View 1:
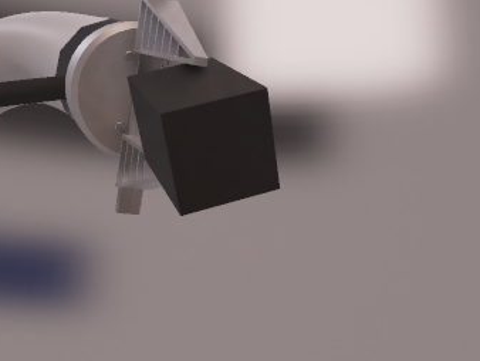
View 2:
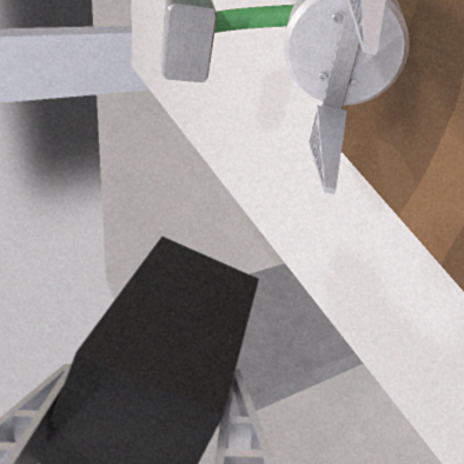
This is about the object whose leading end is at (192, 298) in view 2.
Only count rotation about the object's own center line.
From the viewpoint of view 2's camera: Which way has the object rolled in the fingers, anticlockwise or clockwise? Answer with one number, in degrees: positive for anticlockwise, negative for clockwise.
-21
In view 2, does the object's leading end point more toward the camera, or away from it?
away
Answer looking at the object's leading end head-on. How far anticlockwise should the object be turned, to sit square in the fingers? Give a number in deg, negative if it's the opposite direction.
-21
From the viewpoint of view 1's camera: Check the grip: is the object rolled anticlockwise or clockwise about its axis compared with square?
anticlockwise
